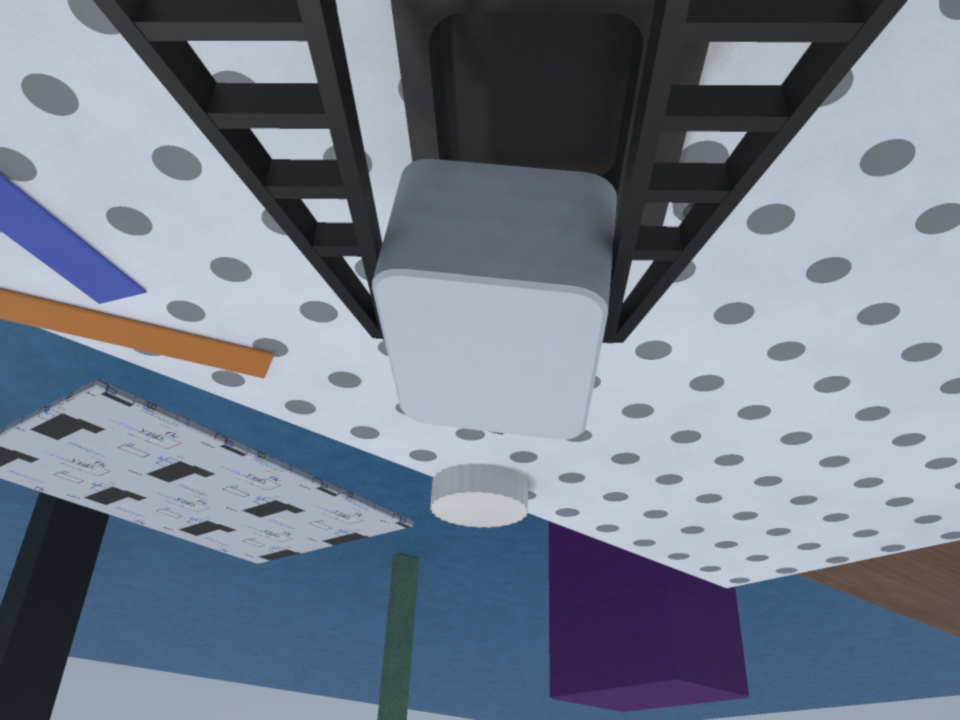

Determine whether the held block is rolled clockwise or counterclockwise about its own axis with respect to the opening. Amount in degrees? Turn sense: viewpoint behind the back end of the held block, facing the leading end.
0°

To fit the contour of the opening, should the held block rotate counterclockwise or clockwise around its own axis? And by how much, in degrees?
0°

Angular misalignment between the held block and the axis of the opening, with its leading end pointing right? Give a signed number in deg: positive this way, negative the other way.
6

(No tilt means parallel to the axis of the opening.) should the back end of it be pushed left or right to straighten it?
right

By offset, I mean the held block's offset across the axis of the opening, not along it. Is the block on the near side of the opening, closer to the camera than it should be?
No

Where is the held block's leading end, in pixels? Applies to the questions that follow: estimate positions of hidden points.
[507, 259]

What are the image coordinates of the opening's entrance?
[532, 127]

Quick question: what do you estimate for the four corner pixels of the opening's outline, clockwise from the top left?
[425, 12], [649, 12], [613, 216], [444, 214]

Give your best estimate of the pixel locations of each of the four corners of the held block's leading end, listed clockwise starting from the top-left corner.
[403, 156], [615, 175], [588, 339], [427, 322]

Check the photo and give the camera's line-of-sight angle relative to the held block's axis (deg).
52

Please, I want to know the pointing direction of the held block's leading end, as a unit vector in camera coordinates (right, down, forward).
[0.15, -0.84, 0.52]

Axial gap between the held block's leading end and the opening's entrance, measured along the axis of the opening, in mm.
29.4 mm

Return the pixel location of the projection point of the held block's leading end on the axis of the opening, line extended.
[531, 248]

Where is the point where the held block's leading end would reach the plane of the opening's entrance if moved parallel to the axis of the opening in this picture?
[510, 140]
